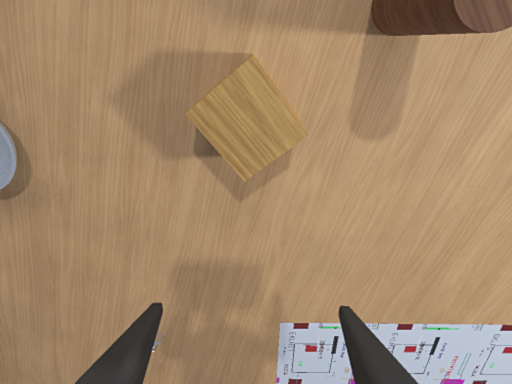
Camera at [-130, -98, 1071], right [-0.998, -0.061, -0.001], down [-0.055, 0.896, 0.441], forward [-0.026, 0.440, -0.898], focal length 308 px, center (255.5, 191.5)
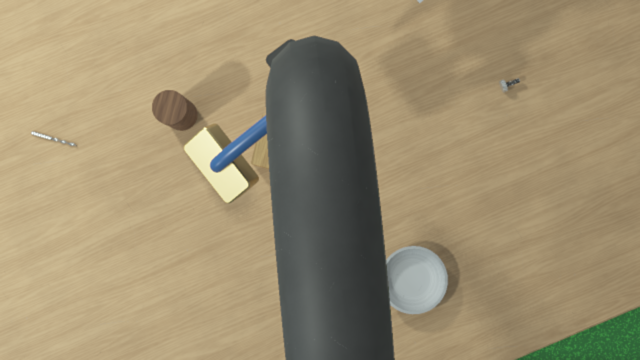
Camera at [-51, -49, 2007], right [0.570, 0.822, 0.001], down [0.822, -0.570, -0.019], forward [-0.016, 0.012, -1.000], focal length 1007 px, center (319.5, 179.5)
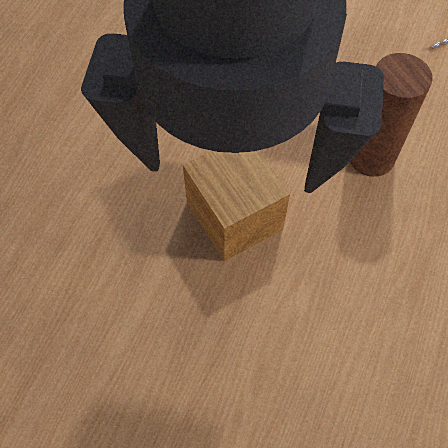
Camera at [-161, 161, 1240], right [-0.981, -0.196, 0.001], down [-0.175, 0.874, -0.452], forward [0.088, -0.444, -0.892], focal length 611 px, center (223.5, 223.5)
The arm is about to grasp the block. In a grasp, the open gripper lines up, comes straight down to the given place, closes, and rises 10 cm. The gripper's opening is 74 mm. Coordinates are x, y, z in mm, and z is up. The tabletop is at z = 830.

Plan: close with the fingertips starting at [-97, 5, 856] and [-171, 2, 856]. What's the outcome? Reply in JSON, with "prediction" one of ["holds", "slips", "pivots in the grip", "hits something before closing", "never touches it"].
{"prediction": "never touches it"}
